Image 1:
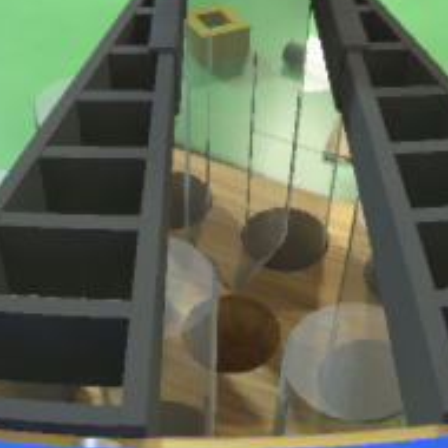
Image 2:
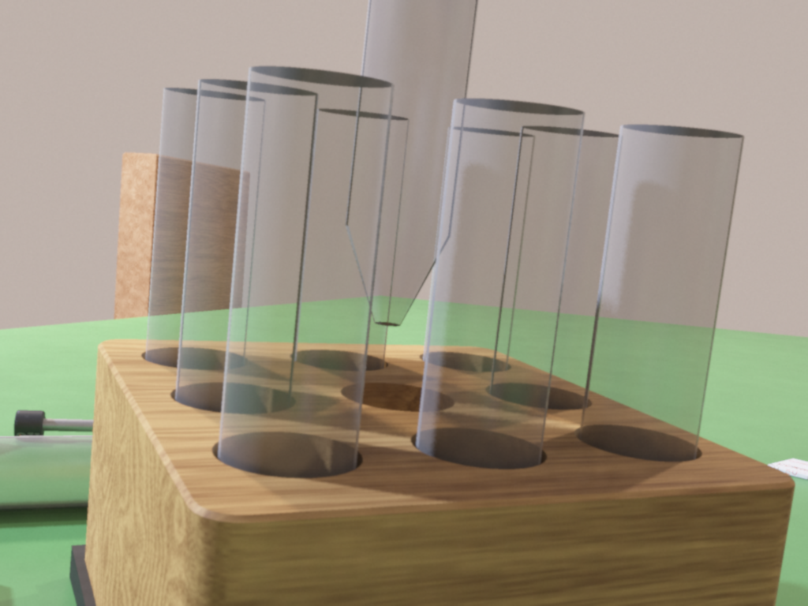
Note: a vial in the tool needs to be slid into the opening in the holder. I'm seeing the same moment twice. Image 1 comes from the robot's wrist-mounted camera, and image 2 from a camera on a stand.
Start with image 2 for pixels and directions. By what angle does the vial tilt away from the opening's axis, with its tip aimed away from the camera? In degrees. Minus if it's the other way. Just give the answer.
-1

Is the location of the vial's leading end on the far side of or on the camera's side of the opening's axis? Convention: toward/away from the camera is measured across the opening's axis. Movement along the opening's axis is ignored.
far side
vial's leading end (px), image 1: (232, 281)
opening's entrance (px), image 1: (231, 333)
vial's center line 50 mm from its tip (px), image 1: (240, 148)
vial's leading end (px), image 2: (387, 324)
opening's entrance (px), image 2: (397, 396)
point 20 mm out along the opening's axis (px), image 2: (406, 317)
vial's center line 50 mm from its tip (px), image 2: (410, 121)
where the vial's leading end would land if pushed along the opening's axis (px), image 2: (380, 391)
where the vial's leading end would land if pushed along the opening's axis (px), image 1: (231, 317)
